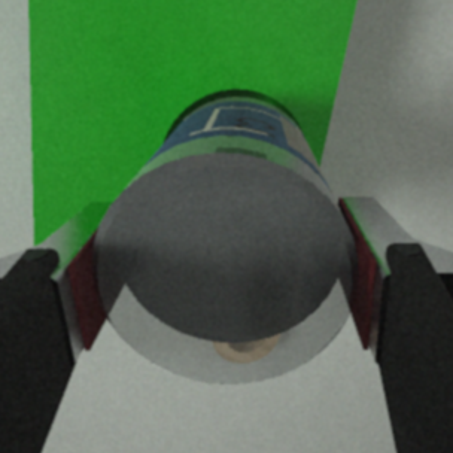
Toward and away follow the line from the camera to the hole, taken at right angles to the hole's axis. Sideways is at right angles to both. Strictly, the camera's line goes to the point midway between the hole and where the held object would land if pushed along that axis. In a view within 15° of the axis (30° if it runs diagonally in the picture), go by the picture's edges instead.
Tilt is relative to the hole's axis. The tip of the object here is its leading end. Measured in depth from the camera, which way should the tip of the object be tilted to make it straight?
Toward the camera
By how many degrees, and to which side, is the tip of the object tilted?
10° to the right
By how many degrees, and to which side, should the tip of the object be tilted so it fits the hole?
10° to the left
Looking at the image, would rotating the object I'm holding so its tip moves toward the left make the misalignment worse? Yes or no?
No
